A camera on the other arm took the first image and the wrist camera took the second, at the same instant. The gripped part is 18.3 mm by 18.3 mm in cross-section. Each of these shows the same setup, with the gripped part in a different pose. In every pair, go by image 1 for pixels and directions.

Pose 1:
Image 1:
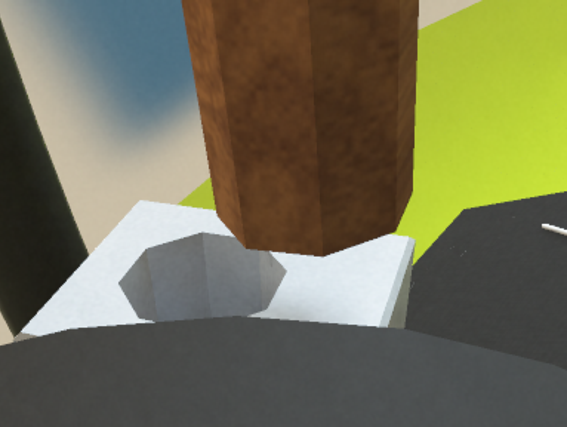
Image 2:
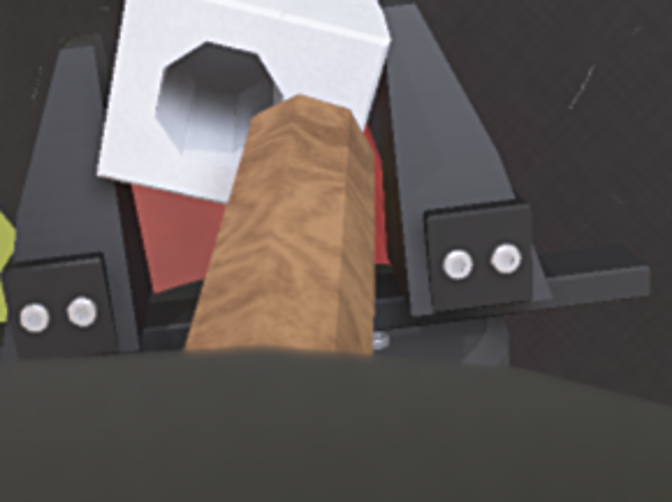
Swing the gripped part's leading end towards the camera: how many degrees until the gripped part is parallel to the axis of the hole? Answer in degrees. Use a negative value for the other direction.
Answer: -1.5
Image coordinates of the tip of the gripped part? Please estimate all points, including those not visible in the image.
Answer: (313, 204)
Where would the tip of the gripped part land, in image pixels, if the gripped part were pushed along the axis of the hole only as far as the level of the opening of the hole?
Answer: (312, 298)
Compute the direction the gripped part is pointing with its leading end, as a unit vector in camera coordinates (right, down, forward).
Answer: [0.13, 0.76, 0.64]

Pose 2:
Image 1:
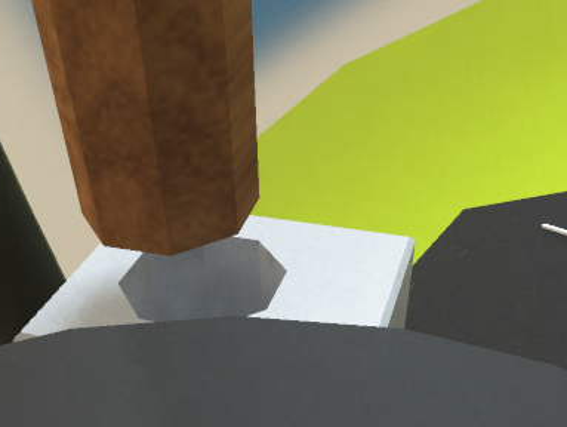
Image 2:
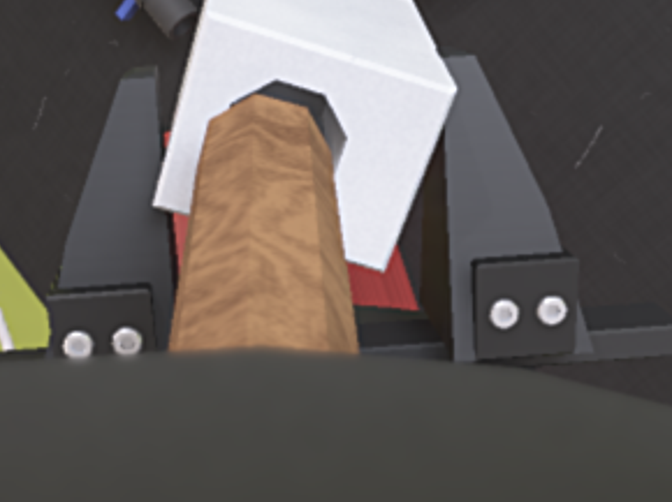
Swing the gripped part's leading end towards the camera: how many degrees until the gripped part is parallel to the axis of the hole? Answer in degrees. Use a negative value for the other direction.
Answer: 1.0
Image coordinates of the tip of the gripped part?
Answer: (170, 205)
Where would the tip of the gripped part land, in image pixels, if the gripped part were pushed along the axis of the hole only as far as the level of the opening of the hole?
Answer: (180, 273)
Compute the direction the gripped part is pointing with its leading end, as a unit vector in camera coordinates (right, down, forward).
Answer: [0.06, 0.74, 0.67]

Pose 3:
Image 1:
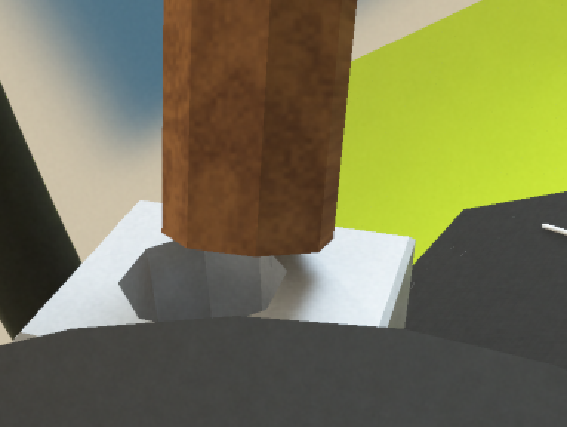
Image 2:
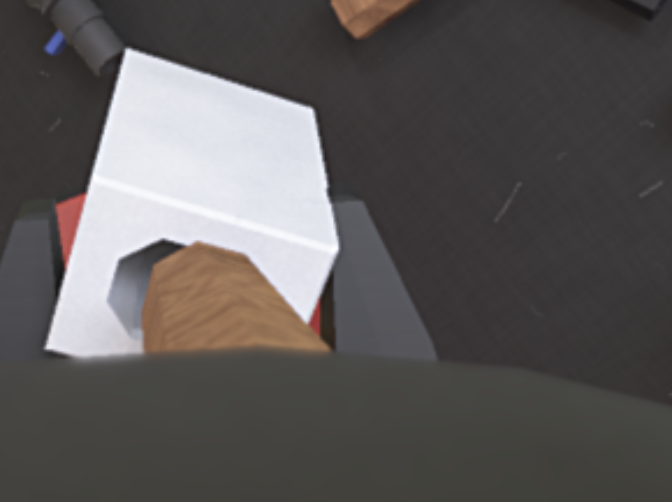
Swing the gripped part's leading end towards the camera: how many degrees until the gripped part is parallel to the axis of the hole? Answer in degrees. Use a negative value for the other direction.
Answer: -19.2
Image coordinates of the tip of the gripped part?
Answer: (248, 235)
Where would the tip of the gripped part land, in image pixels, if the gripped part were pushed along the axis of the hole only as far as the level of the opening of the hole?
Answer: (250, 270)
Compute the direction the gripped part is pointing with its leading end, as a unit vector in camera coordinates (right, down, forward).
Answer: [-0.05, 0.93, 0.37]
